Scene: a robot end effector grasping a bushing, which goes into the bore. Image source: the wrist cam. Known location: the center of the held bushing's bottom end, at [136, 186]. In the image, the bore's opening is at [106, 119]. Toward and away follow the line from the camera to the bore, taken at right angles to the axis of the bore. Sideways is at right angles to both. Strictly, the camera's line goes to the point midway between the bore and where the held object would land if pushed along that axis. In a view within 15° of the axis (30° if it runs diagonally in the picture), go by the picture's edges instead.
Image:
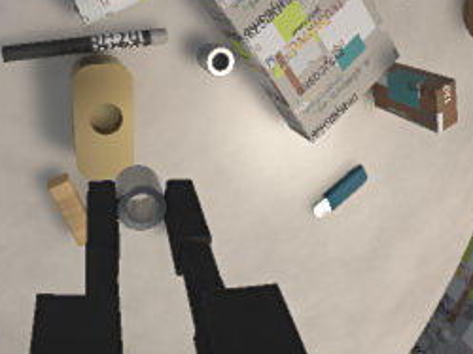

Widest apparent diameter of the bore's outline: 33 px
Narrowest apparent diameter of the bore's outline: 31 px
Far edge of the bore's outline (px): [112, 133]

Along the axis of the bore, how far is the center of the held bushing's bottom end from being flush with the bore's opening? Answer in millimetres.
Unclear from this far: roughly 71 to 96 mm. A closer look would settle it.
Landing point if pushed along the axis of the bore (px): [110, 121]
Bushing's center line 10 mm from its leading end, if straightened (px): [141, 198]
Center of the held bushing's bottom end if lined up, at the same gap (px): [131, 182]

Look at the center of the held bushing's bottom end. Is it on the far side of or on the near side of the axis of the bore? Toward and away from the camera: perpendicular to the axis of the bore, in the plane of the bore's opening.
Far side

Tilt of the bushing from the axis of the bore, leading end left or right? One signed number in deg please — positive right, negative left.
4
